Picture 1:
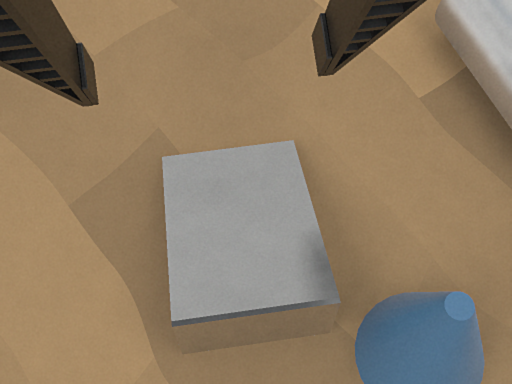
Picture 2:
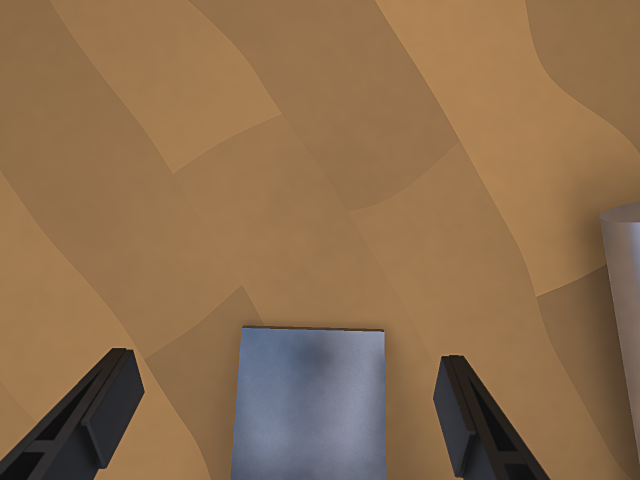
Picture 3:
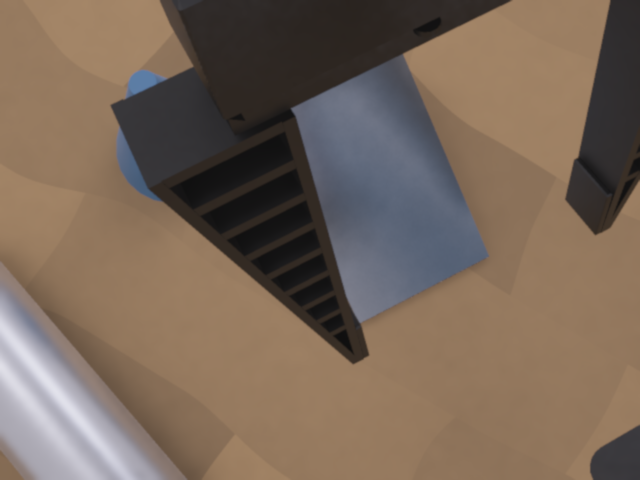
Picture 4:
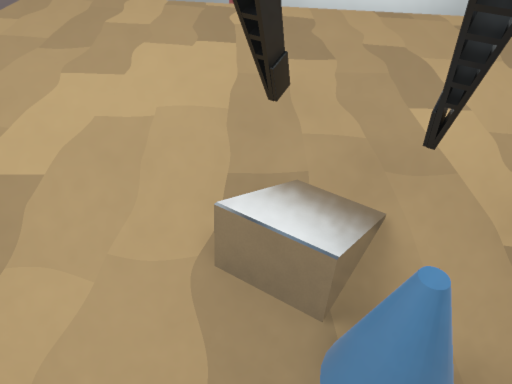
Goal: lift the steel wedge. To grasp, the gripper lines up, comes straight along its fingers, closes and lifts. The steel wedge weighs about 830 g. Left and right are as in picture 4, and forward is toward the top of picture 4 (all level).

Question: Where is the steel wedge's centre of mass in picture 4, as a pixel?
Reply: [299, 234]
